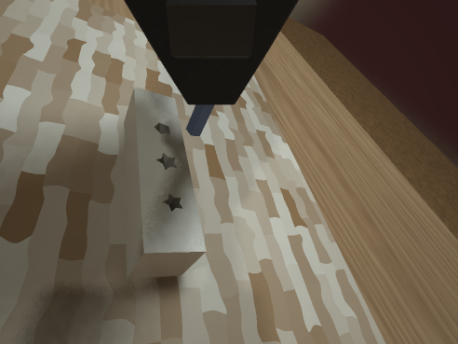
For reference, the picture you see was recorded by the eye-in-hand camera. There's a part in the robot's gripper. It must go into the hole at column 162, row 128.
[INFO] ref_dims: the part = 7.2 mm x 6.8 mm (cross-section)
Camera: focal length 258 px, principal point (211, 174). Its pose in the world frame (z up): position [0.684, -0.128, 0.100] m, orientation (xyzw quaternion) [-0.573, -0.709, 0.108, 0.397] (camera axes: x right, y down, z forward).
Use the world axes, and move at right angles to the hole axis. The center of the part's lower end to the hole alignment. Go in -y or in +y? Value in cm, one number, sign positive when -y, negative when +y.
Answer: +1.30

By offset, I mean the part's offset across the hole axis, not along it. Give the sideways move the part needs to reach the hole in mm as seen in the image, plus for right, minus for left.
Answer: -13.0 mm

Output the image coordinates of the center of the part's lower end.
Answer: (193, 131)

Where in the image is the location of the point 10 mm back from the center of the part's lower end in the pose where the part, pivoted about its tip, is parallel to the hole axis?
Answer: (202, 114)

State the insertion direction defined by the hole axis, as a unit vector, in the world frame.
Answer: [0.00, 0.00, -1.00]

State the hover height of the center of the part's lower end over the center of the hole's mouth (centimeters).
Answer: 0.63 cm

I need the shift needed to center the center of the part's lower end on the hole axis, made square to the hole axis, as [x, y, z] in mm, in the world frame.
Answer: [-1.5, -13.0, 0.0]

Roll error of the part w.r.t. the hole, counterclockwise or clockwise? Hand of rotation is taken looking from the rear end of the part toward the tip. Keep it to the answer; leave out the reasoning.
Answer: Clockwise

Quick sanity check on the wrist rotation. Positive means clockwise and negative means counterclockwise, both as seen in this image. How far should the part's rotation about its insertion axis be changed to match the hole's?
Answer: -12.9°

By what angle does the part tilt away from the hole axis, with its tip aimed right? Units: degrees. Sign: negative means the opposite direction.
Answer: +4.0

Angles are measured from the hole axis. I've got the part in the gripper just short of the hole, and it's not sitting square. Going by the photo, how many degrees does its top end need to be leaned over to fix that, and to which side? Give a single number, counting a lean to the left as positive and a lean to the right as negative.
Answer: -4.0°

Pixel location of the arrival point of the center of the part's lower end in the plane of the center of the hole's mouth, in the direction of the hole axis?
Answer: (188, 140)

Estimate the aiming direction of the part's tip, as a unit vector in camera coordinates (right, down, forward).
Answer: [-0.37, 0.61, 0.70]

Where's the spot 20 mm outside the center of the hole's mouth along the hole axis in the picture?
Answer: (178, 93)

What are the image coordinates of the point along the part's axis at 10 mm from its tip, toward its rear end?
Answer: (201, 114)
